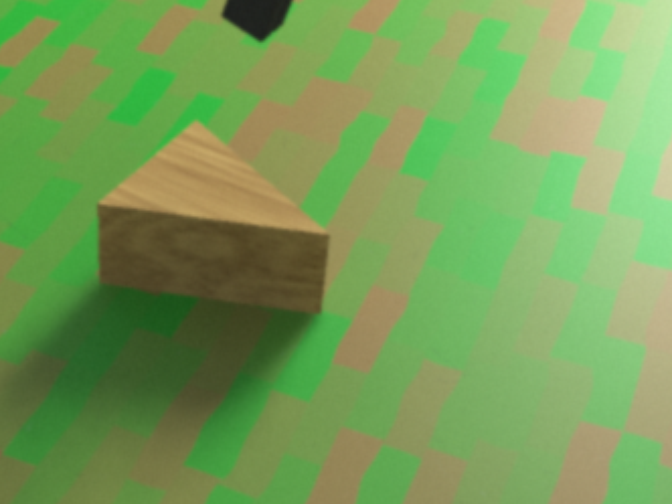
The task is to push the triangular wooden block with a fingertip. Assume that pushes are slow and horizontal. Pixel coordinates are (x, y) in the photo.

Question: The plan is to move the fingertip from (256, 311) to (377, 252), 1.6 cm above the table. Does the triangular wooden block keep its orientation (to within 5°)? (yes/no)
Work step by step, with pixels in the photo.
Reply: In the photo, it goes mostly right.
The center of mass is at (205, 224). Projected to the push's height, it's at (204, 233).
The push's line passes below the center of mass.
Pushing right, below the center of mass, turns it counterclockwise.
Answer: no
